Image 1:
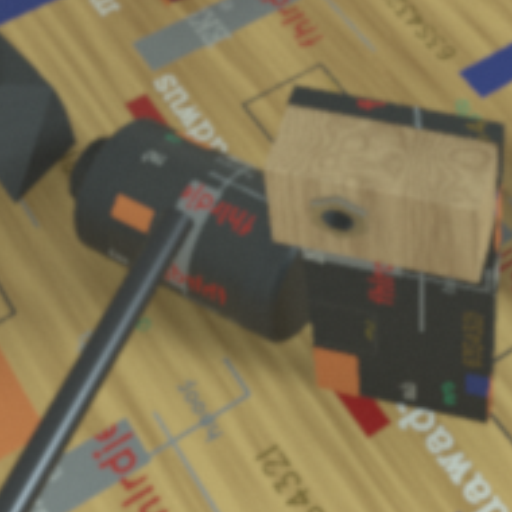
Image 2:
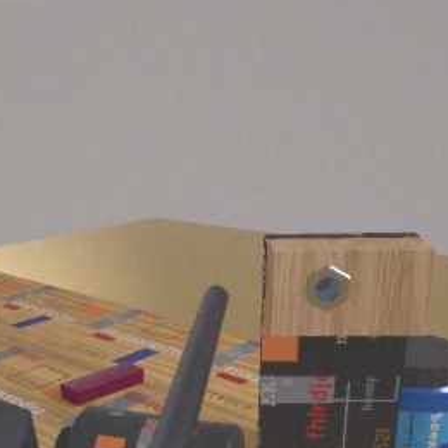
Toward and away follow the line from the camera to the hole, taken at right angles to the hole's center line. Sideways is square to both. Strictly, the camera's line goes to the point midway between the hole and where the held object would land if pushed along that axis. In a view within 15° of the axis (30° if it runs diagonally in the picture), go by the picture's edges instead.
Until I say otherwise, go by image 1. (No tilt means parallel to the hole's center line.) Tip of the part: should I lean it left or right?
Left.
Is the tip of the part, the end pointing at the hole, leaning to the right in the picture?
Yes
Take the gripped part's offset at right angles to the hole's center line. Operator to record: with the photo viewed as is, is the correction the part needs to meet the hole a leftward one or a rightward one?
Rightward
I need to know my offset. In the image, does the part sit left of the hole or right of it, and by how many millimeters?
Left of it, 42 mm
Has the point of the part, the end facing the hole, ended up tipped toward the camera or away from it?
Toward the camera
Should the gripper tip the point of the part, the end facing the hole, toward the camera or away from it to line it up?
Away from it
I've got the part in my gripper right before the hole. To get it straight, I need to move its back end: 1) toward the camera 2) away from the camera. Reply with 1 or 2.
1
